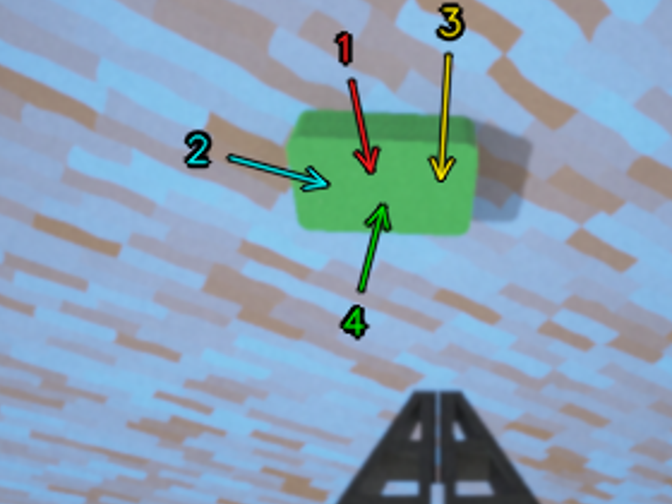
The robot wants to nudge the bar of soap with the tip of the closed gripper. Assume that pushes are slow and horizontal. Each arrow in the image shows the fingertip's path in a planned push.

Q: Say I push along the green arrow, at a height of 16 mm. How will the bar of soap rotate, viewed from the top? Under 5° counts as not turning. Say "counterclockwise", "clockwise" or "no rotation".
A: no rotation
